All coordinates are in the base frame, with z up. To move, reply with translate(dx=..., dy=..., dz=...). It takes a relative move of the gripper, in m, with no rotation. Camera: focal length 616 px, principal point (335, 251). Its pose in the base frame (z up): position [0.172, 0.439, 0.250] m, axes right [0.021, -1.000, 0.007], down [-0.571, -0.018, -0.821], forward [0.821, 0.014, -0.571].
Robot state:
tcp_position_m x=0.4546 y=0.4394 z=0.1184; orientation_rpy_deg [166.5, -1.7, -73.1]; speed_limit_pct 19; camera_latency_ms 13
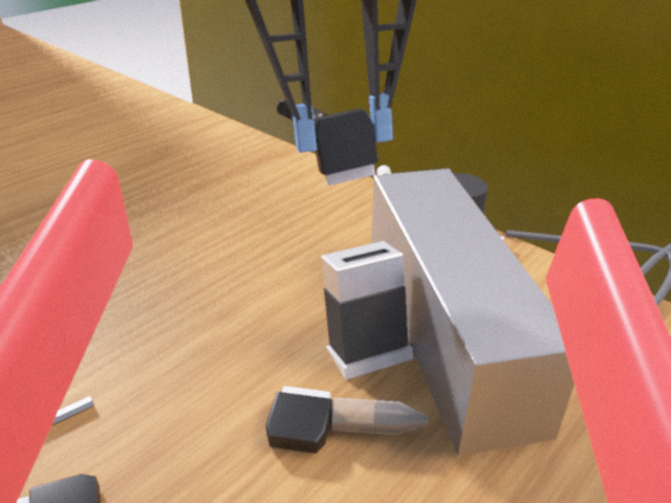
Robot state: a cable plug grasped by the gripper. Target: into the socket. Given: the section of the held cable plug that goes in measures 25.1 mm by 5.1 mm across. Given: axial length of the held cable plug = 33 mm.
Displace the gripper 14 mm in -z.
translate(dx=0.0000, dy=0.0000, dz=-0.0140)
